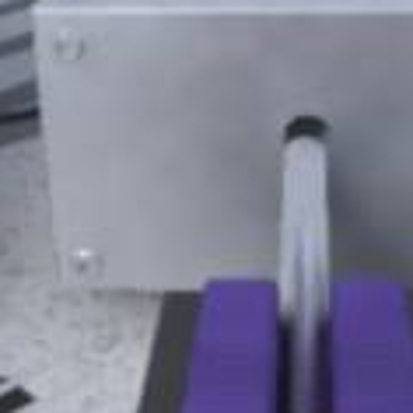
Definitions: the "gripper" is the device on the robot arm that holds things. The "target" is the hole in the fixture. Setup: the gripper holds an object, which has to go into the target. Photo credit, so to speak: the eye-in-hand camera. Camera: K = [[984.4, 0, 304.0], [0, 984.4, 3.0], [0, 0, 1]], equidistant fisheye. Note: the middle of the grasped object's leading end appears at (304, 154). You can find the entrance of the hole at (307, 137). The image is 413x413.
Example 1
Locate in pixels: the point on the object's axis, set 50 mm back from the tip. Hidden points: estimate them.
(304, 385)
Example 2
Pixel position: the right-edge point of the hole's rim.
(331, 136)
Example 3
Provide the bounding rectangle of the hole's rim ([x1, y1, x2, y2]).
[283, 114, 331, 158]
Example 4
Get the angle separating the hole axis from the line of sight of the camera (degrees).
24 degrees
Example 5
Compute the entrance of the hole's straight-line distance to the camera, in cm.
15.1 cm
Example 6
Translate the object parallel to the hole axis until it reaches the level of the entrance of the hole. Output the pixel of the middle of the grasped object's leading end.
(304, 148)
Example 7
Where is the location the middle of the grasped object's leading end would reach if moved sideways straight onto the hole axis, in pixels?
(307, 143)
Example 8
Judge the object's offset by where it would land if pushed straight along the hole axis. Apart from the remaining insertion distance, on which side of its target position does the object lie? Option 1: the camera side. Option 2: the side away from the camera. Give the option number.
2
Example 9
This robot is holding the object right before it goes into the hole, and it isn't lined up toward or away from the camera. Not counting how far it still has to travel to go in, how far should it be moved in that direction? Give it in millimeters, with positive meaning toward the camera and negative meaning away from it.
+1.8 mm
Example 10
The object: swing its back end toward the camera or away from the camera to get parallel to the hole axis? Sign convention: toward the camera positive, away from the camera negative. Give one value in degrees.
6
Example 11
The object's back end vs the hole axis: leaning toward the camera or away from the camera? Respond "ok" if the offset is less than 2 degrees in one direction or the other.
away
